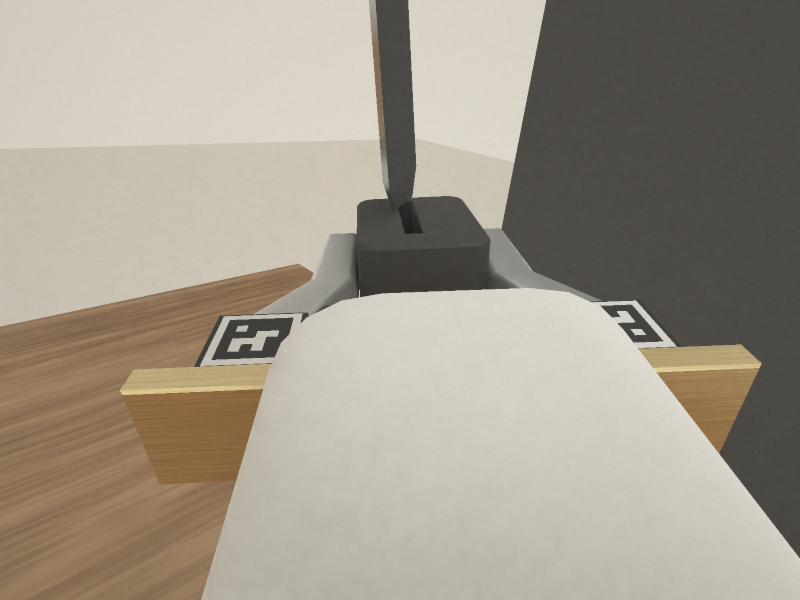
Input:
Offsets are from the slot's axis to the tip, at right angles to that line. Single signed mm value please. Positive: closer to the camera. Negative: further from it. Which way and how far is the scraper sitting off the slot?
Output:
-5
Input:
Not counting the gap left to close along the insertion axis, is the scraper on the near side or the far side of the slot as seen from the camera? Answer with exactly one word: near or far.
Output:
far
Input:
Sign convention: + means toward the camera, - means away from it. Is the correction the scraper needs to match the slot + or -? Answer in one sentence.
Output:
The correction is +.
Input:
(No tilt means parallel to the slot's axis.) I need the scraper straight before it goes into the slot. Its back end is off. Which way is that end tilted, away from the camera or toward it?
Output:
Away from the camera.
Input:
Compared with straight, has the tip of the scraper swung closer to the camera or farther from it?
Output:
closer
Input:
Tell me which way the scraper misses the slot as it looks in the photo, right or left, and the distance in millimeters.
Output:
Left, 2 millimeters
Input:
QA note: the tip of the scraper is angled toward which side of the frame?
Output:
Right
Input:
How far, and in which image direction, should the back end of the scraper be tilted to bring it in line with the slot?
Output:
2° to the right
